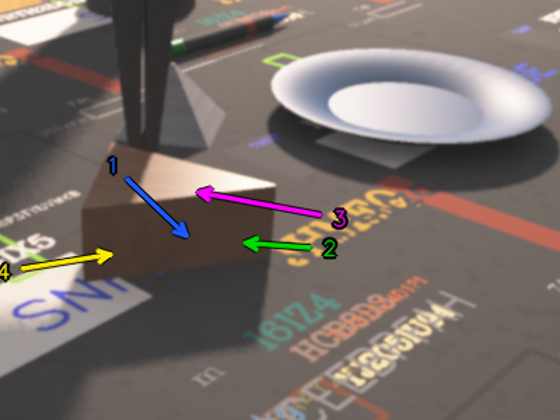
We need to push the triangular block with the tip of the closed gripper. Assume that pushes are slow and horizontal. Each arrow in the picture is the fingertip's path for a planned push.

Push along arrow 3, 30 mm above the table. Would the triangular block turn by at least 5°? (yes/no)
yes
